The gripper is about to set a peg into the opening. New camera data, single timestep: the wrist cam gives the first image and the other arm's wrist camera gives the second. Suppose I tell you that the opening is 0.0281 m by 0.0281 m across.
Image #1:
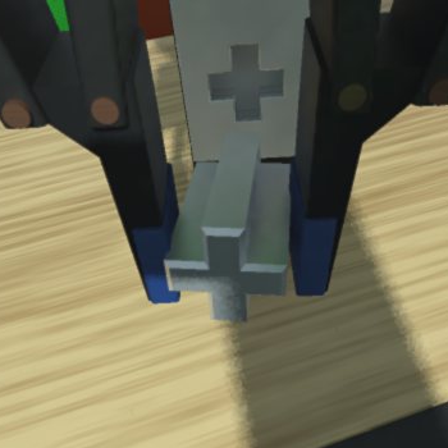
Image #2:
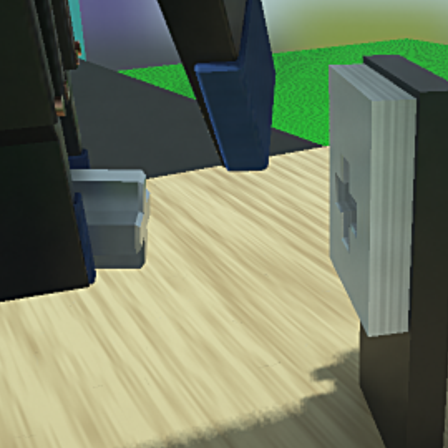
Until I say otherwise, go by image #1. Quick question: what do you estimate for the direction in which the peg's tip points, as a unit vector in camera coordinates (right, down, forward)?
[0.11, -0.70, 0.70]
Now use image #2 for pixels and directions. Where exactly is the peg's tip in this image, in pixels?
(145, 219)
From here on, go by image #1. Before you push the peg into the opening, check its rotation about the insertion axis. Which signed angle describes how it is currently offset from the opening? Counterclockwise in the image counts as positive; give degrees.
-1.9°
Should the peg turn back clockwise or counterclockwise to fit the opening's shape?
counterclockwise
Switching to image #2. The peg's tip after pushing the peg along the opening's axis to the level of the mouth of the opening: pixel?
(345, 203)
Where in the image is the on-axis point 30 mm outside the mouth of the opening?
(248, 211)
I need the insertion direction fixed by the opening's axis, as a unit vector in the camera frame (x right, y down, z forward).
[0.96, -0.07, 0.25]
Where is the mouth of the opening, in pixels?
(345, 203)
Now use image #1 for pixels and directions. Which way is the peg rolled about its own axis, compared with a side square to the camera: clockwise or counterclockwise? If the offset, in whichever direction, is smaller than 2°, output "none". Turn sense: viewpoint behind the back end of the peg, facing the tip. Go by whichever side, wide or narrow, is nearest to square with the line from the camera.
Counterclockwise
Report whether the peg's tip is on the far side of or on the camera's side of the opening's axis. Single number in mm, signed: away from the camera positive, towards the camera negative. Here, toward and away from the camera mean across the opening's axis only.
0.0
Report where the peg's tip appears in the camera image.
(244, 175)
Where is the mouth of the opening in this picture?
(246, 85)
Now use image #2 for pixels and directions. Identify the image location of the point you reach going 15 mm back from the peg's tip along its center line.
(91, 219)
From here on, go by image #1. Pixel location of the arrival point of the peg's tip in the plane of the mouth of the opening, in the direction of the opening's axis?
(246, 85)
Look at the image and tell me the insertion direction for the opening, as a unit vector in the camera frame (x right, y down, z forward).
[0.03, -0.75, 0.66]
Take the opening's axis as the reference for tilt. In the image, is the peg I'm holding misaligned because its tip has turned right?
Yes
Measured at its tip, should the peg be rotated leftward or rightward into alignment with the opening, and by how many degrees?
Leftward, 4.7°
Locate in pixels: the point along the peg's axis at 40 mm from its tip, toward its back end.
(229, 260)
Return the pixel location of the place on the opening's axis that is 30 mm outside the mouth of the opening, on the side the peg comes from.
(245, 125)
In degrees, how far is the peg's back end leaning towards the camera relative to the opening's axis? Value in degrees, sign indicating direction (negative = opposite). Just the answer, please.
3.5
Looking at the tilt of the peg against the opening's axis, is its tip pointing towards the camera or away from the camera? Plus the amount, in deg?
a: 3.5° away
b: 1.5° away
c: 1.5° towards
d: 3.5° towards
a
